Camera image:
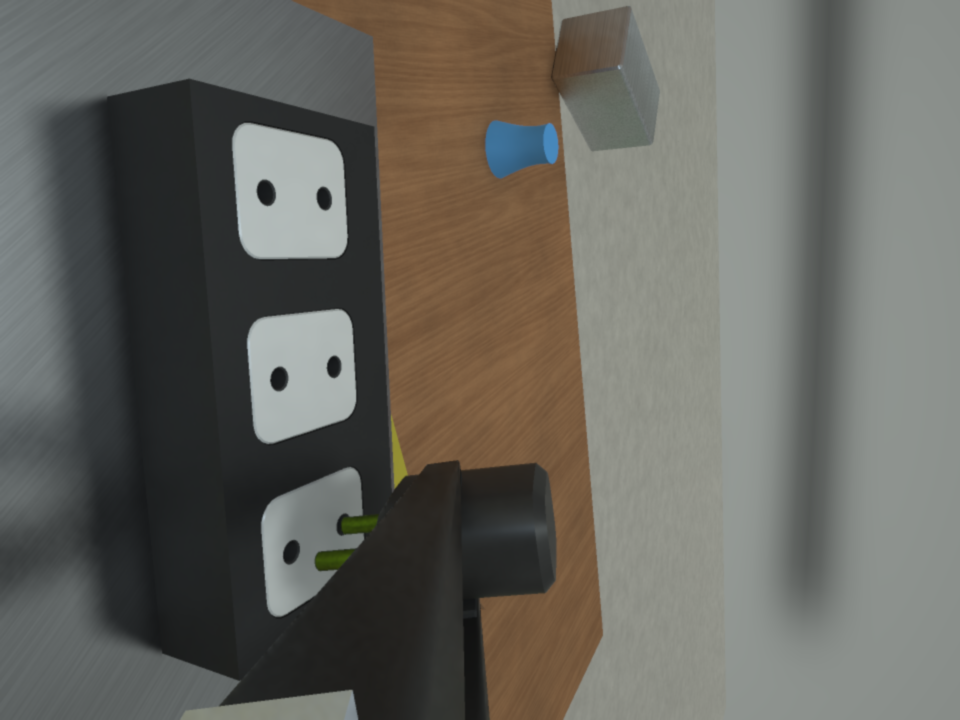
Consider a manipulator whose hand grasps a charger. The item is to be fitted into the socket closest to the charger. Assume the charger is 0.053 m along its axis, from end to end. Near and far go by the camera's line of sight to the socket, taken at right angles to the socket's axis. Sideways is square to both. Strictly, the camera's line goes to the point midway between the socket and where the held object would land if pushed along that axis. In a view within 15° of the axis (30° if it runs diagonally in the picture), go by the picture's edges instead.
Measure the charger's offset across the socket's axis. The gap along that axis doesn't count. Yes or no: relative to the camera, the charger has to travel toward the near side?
No
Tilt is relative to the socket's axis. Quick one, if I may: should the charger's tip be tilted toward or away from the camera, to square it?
Away
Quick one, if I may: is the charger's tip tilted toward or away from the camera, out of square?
Toward
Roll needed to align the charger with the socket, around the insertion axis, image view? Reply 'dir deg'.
cw 4
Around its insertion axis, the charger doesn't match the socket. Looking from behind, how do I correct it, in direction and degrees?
Clockwise by 4°
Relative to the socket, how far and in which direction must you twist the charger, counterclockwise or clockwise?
Twist it 4° clockwise.
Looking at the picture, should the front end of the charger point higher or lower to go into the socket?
higher
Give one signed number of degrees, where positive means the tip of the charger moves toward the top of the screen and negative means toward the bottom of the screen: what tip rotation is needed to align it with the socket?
15
